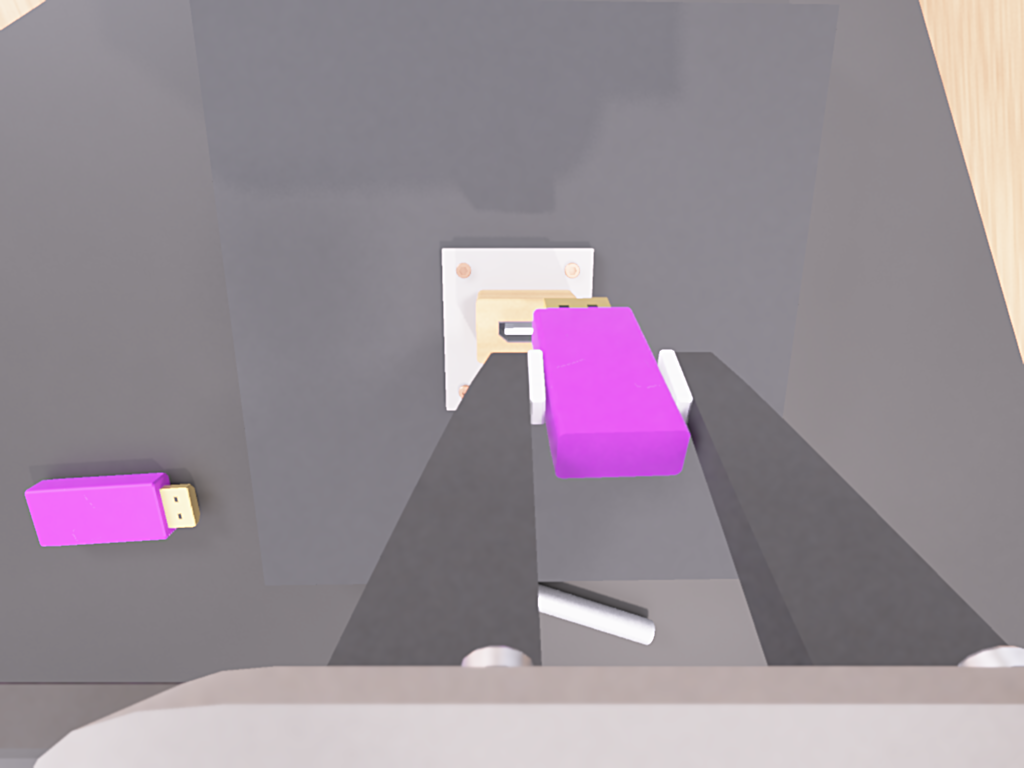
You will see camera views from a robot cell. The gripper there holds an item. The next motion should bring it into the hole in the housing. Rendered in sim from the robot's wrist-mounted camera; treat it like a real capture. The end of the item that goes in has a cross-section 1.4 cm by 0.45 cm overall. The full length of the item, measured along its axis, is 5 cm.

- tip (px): [574, 306]
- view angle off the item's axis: 29°
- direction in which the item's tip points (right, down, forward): [-0.06, -0.57, 0.82]
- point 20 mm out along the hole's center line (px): [533, 350]

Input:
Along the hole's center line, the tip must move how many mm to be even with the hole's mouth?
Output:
Unclear when looking along the axis: probably 8 to 24 mm. A look from the side would settle it.
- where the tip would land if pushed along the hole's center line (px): [568, 298]
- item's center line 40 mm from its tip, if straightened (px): [606, 346]

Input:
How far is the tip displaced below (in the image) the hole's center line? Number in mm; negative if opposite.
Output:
-8.1

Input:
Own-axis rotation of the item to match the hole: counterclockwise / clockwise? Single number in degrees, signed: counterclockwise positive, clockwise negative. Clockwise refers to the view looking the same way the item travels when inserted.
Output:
0

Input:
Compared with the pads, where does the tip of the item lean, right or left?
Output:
left

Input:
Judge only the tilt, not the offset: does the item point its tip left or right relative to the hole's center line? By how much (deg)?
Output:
left, 2°

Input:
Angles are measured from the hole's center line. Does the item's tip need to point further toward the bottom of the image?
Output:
Yes

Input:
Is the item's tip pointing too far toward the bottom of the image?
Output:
No
